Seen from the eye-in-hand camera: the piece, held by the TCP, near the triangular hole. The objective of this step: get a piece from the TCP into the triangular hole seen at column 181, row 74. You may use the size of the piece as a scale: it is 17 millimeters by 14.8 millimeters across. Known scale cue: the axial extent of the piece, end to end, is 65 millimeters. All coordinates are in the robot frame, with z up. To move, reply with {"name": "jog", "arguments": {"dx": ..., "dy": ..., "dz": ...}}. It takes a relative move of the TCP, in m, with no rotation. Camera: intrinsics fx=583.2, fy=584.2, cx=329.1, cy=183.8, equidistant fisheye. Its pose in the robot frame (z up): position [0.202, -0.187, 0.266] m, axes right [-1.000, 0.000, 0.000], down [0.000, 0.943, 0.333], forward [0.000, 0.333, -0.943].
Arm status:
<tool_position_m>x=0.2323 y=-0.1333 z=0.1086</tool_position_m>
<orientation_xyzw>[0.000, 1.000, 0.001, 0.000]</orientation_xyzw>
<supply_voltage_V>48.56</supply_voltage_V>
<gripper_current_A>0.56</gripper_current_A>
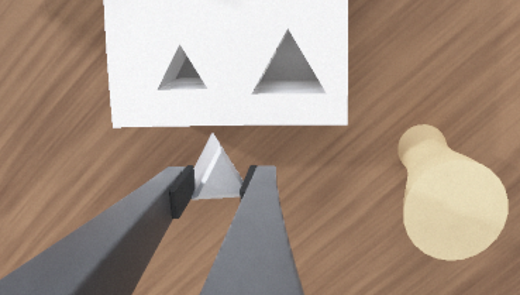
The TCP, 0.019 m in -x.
{"name": "jog", "arguments": {"dx": -0.0190, "dy": 0.0000, "dz": 0.0000}}

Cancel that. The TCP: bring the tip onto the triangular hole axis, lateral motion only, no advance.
{"name": "jog", "arguments": {"dx": 0.0136, "dy": -0.0307, "dz": 0.0000}}
